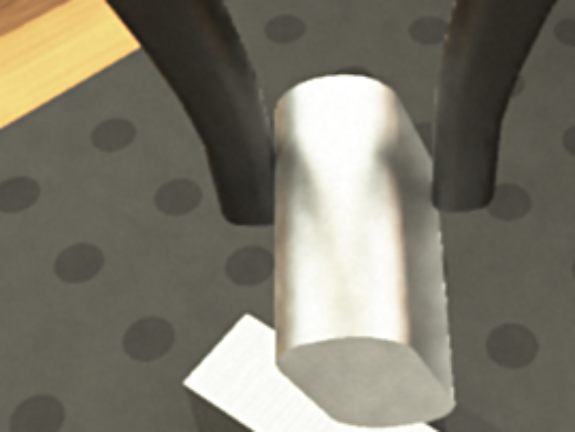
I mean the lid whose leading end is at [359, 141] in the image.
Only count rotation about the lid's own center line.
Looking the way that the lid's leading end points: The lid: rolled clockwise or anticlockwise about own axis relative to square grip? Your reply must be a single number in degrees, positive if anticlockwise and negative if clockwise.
15
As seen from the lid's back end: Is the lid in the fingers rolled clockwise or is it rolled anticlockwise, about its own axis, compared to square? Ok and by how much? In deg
anticlockwise, 15°
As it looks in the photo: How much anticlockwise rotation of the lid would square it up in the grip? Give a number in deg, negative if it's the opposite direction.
-15
